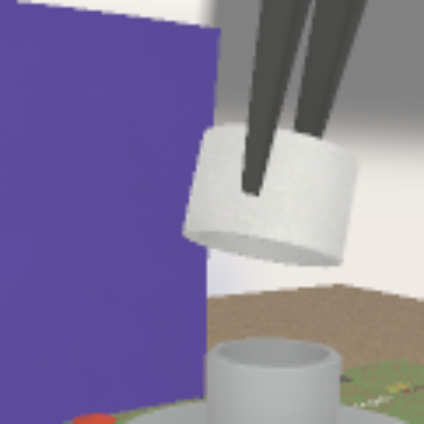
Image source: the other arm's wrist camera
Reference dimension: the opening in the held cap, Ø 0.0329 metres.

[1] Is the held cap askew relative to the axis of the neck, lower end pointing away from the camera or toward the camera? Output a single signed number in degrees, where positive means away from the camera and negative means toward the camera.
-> -14
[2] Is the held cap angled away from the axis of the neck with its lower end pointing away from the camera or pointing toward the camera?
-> toward
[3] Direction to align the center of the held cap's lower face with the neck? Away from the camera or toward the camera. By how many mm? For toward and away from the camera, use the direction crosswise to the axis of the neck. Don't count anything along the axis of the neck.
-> Hard to tell from this view: probably between 12.0 mm toward and 3.0 mm away. A closer look or another angle would help.
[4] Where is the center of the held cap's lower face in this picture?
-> (262, 250)
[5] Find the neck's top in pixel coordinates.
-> (274, 352)
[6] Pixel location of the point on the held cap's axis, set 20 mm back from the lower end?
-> (278, 165)
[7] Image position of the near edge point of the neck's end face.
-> (274, 367)
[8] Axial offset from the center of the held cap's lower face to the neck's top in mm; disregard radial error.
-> 23.4 mm
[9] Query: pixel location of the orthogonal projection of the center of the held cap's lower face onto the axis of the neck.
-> (277, 251)
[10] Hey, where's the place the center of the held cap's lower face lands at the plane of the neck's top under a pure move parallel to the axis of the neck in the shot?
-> (259, 350)
